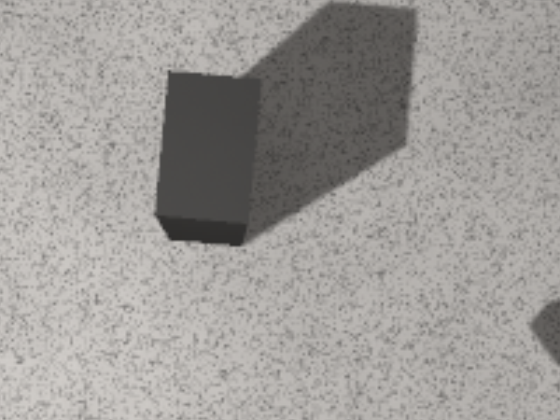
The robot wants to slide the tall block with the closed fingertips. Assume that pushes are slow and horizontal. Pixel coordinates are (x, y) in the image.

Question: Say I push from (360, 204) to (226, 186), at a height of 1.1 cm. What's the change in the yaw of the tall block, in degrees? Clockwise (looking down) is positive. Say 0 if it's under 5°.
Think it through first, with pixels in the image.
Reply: In the image, it goes mostly left.
The center of mass is at (209, 169). Projected to the push's height, it's at (210, 184).
The push's line passes through the center of mass.
Pushing left, through the center of mass, slides it with almost no turn.
Answer: 0
